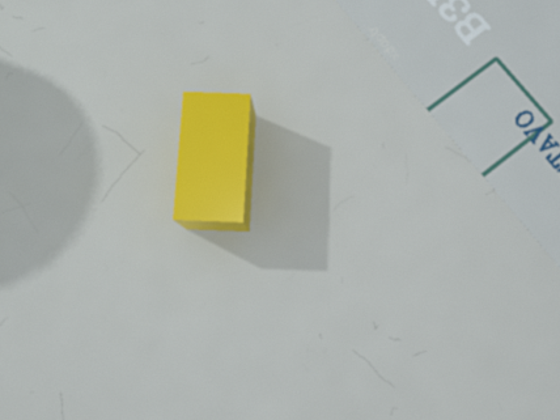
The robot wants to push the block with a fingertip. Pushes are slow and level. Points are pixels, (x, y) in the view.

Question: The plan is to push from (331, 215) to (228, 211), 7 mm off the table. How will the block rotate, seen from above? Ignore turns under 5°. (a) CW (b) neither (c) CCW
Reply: a
